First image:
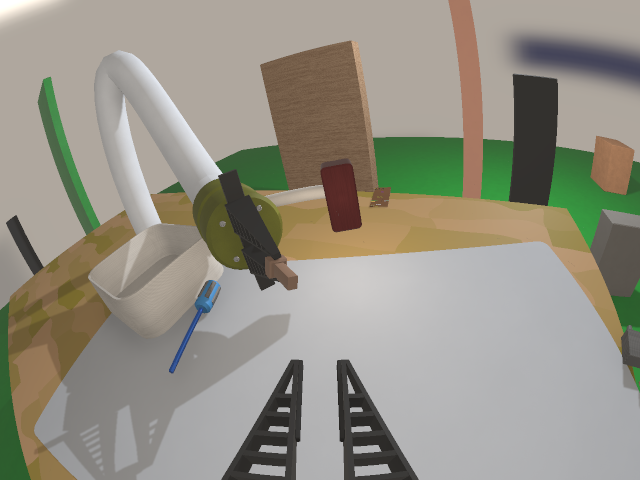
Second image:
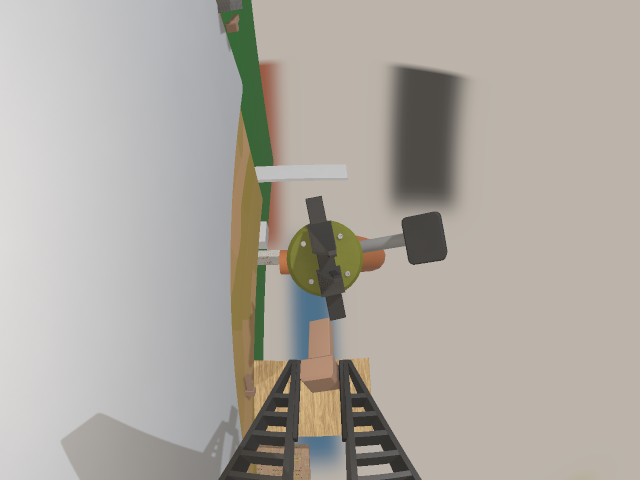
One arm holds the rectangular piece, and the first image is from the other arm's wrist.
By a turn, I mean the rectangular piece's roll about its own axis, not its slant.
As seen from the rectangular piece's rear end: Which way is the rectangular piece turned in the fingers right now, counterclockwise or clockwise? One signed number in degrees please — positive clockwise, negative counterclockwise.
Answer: -18
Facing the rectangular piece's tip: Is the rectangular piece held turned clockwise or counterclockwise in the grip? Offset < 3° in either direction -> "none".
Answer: Clockwise
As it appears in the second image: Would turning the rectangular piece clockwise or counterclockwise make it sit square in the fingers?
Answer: Clockwise
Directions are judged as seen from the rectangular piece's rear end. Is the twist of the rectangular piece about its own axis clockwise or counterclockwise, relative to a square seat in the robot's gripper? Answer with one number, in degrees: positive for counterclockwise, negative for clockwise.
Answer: 18
